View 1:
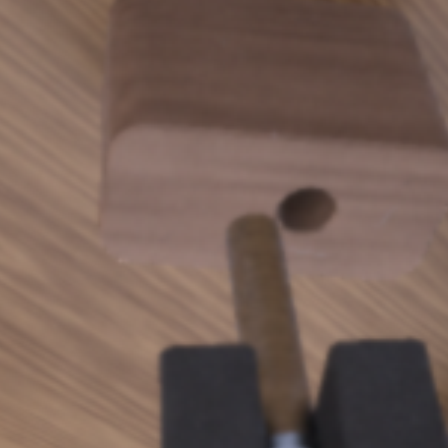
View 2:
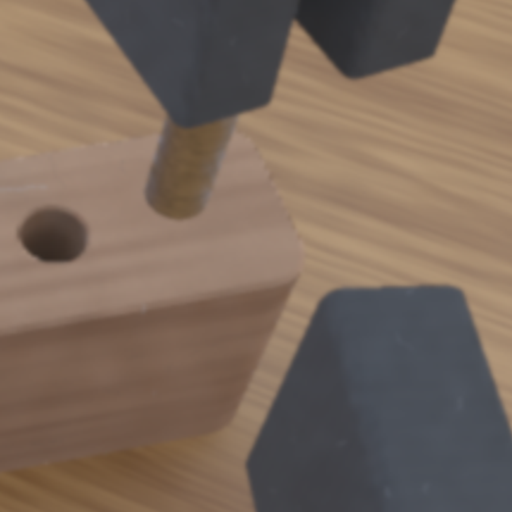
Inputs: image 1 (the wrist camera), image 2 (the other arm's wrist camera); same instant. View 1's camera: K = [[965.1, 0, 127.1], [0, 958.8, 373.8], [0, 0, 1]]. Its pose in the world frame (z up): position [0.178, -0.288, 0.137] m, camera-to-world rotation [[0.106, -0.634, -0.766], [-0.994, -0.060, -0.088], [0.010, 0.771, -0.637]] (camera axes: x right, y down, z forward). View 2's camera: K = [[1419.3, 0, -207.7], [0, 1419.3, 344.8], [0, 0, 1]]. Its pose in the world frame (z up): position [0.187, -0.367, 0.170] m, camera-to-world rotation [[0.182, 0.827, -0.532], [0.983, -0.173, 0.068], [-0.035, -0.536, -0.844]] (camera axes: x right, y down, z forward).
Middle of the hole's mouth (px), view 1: [306, 211]
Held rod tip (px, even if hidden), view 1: [251, 229]
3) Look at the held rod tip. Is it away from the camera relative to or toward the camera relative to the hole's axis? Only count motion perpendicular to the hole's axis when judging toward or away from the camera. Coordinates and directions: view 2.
Toward
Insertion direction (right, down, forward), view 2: [0.04, 0.54, 0.84]
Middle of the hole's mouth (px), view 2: [54, 234]
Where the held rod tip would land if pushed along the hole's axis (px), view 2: [154, 263]
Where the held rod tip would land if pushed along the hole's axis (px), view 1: [243, 169]
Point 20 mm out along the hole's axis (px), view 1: [327, 317]
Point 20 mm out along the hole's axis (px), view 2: [76, 120]
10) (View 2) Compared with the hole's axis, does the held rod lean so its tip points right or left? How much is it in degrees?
Left, 1°
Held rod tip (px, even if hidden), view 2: [174, 199]
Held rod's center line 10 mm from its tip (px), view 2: [193, 141]
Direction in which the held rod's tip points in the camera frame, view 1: [-0.02, -0.75, 0.66]
